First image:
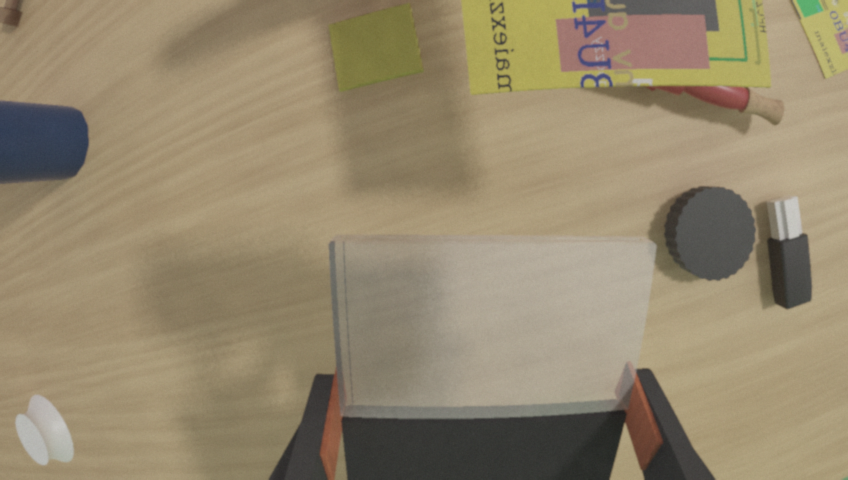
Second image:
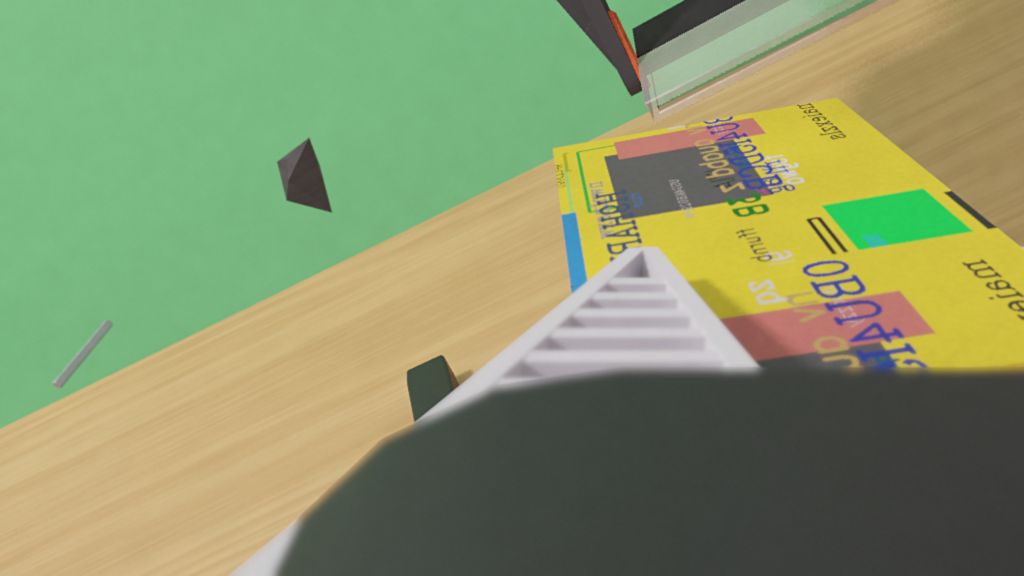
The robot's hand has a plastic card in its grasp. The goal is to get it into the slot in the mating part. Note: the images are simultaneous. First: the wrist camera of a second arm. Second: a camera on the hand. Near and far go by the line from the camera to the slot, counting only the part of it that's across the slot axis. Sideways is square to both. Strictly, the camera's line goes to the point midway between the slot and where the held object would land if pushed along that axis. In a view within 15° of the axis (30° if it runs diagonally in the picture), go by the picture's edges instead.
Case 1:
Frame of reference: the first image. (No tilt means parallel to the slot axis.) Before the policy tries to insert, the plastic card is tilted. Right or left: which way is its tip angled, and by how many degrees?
Right, 5 degrees

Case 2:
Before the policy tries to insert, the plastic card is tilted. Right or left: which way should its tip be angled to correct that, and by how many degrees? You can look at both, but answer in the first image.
Left, 5 degrees

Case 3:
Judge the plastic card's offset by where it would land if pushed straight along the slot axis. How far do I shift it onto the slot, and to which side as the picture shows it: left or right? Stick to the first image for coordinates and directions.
20.7 mm to the left

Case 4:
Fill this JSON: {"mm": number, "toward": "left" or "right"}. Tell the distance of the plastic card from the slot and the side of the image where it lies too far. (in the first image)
{"mm": 20.7, "toward": "right"}
